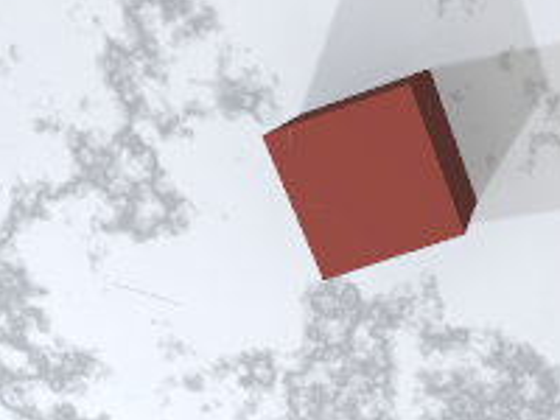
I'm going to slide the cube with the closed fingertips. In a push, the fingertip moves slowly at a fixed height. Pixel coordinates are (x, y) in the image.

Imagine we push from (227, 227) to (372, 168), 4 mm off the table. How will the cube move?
It slides along with almost no turn.
